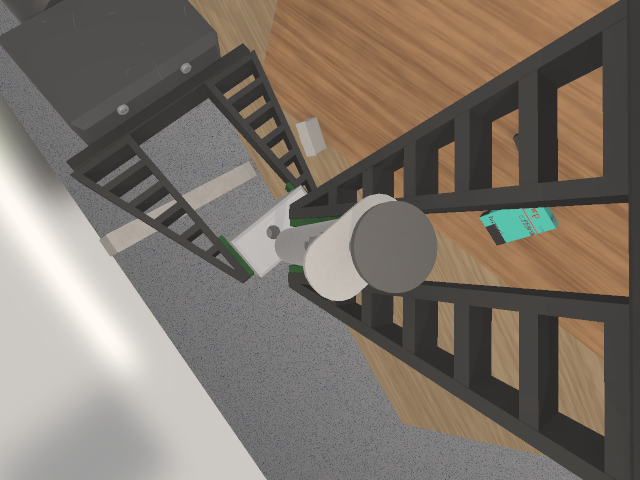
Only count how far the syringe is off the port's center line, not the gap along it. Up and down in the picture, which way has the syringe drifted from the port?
Down

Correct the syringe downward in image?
No

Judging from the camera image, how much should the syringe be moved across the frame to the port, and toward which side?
1.3 mm toward the left

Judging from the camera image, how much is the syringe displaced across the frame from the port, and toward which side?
1.3 mm toward the right
